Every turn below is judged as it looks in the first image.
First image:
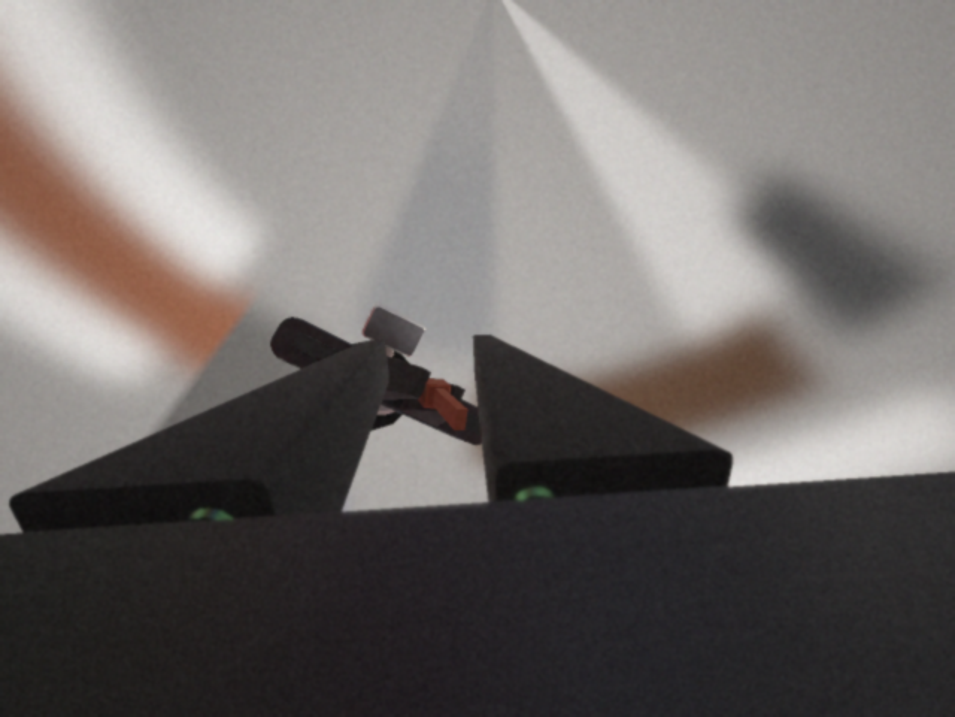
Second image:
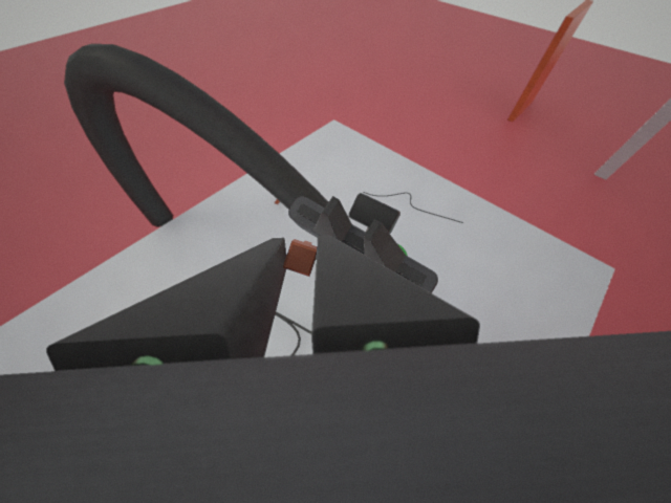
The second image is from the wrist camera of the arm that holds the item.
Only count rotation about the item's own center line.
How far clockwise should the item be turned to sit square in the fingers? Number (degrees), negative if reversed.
22
